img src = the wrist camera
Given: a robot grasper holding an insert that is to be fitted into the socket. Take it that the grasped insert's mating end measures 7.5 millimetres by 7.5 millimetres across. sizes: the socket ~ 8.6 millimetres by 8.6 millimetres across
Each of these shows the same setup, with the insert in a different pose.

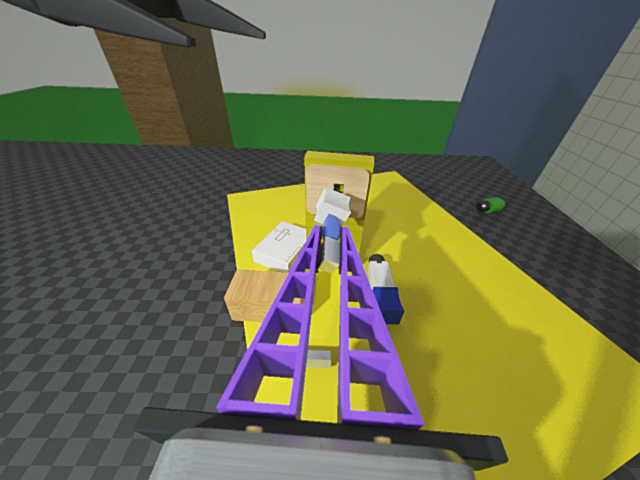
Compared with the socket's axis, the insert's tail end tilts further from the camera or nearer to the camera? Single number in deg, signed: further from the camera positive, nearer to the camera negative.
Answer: +1.5
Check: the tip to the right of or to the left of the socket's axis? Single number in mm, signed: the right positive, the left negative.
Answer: -3.1
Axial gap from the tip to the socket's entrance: 15.4 mm

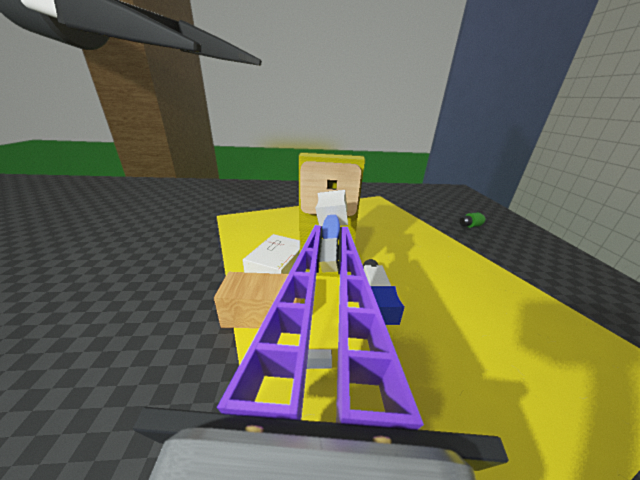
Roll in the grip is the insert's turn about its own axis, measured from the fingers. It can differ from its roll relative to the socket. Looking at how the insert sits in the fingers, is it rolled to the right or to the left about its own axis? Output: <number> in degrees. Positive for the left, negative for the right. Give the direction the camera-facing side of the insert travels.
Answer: +11.2
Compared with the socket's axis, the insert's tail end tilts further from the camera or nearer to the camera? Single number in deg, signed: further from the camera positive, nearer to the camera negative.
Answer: +12.4
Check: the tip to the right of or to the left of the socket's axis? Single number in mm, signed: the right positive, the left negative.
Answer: +1.9
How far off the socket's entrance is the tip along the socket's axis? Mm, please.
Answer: Can't tell exactly at this size: roughly 8 to 31 mm. A closer look would settle it.
